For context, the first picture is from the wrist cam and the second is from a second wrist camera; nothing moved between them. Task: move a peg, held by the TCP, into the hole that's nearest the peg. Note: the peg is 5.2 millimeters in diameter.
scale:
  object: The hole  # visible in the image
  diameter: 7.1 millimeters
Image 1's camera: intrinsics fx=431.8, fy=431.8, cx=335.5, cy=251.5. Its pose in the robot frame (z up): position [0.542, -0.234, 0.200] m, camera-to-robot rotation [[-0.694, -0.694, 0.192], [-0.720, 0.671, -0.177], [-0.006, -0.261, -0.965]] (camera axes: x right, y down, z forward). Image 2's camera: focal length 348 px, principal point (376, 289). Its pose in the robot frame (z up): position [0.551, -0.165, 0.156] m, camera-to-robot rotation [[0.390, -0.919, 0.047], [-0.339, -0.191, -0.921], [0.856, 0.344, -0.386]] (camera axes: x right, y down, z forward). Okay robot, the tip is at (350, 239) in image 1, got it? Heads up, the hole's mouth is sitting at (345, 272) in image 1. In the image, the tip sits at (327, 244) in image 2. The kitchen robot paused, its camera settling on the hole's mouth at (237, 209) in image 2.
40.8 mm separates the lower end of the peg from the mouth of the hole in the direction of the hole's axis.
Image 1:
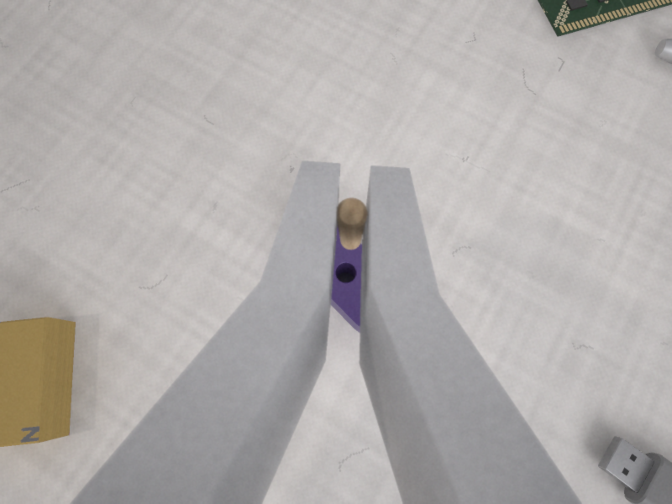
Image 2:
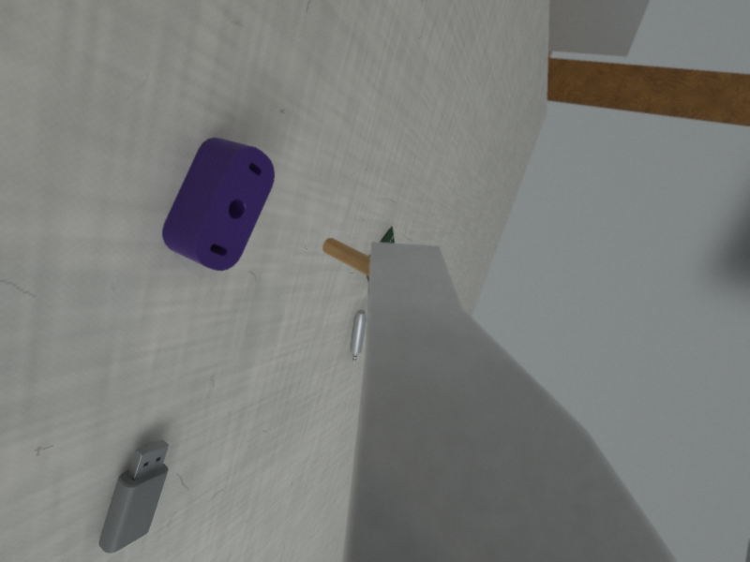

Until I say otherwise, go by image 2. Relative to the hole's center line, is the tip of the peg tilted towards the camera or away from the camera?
Away
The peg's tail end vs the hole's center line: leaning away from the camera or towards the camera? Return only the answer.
Towards
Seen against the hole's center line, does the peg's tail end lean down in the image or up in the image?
Down
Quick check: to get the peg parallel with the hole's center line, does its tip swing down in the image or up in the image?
Down
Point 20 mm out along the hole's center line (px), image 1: (346, 258)
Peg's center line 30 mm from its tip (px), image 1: (351, 221)
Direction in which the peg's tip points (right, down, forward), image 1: [0.03, 0.08, 1.00]
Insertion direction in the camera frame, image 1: [0.01, 0.26, 0.97]
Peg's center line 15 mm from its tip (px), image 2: (362, 262)
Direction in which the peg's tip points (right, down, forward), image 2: [-0.75, -0.41, 0.52]
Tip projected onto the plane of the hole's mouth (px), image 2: (236, 211)
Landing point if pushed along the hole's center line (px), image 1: (347, 274)
